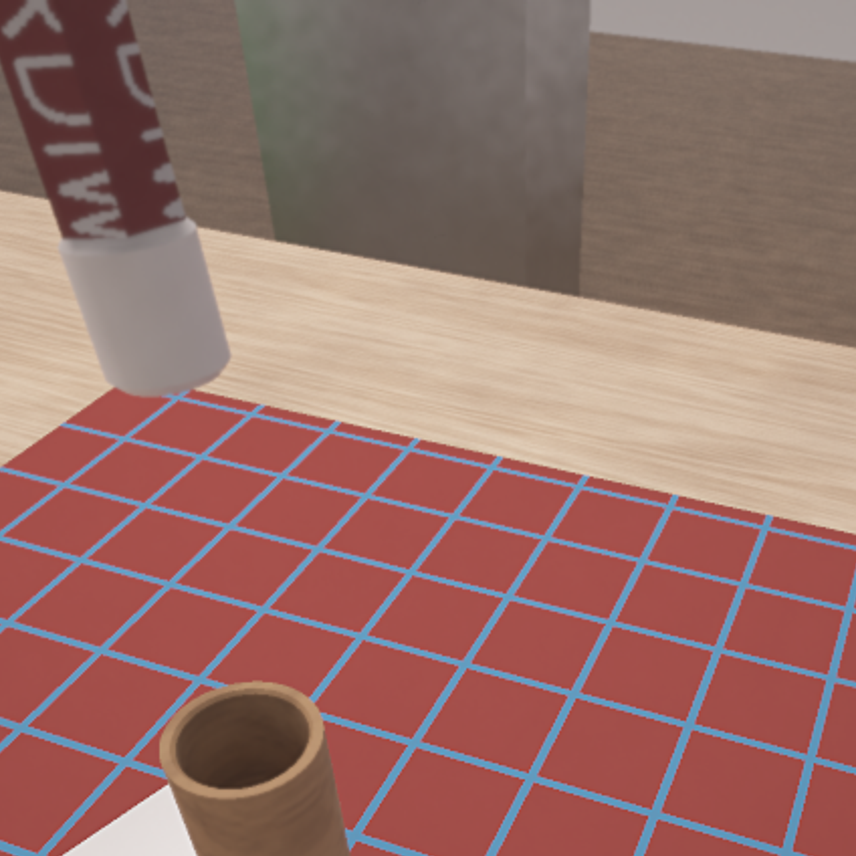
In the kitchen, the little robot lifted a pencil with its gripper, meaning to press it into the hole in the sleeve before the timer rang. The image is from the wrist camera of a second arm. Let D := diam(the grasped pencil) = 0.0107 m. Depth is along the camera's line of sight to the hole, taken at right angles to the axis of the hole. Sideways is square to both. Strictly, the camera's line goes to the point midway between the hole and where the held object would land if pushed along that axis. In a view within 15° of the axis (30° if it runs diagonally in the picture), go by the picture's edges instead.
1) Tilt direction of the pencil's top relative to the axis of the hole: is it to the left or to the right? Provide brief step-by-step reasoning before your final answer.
Leading end at [172, 376]
20 mm back along its center line: [88, 109]
If it were straight, that would be at [102, 115]
The difference has a component of 12.5 px to the left
At about 14.42 px/mm, that's 12.5 / 14.42 = 0.9 mm
Its top leans asin(0.9 / 20) = 3° that way, so its leading end points to the right
=> Left
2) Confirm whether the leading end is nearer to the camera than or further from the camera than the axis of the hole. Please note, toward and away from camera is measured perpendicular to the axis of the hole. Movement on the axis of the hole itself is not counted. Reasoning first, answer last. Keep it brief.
Leading end at [172, 376], hole at [242, 736]
Gap along the axis ≈ 48.1 mm
Pushed straight in, it lands at [271, 752]
Its miss has a component of 22.2 px nearer to the camera
Scale that way ≈ 5.8 px/mm
Offset = 22.2 / 5.8 = 3.8 mm
=> Nearer
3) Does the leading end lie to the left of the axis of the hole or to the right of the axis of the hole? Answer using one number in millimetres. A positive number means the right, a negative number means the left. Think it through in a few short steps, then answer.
Leading end at [172, 376], hole at [242, 736]
Gap along the axis ≈ 48.1 mm
Pushed straight in, it lands at [271, 752]
Its miss has a component of 24.2 px to the right
Scale that way ≈ 8.52 px/mm
Offset = 24.2 / 8.52 = 2.8 mm
=> 2.8
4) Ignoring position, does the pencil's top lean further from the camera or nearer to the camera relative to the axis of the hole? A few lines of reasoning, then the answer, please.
If it were straight, the pencil would be seen about 65° from end-on
It's seen about 72° from end-on
Its top leans 72 - 65 = 7° further from the camera, so its leading end points nearer to the camera
=> Further
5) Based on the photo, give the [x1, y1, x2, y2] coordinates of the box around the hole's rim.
[174, 691, 309, 786]
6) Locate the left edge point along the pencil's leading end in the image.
[120, 386]
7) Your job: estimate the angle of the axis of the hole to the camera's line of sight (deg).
46 degrees
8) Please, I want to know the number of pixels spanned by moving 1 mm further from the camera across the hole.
5.7
